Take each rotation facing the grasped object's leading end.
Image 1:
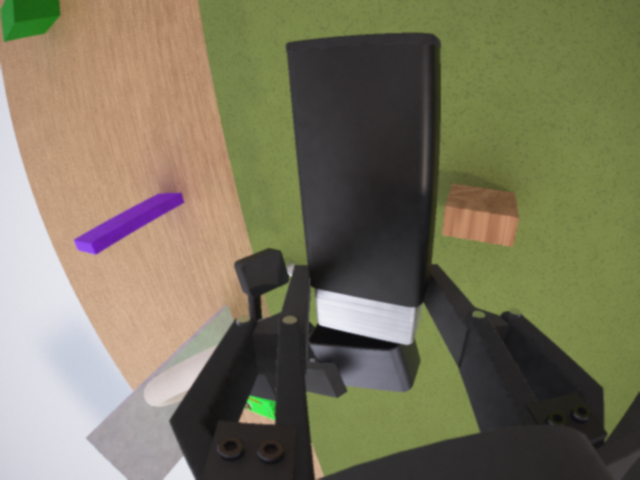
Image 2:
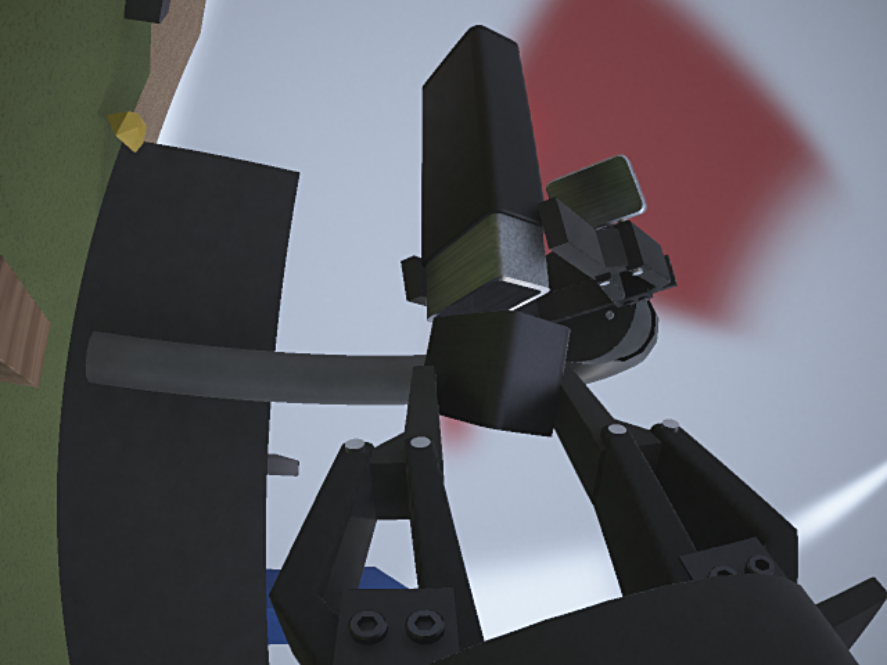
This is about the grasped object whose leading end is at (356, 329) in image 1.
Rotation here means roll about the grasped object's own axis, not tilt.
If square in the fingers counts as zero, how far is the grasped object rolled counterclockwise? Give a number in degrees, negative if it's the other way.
26
